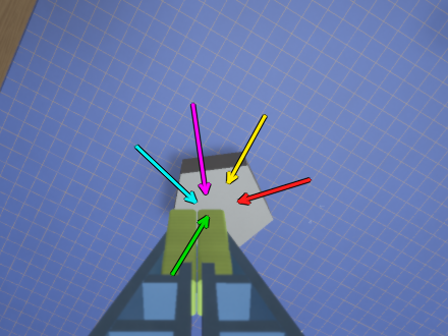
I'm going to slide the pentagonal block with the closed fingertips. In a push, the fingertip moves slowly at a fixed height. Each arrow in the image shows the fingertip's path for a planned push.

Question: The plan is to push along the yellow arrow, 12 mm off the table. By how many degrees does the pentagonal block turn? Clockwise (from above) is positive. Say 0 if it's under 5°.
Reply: 0
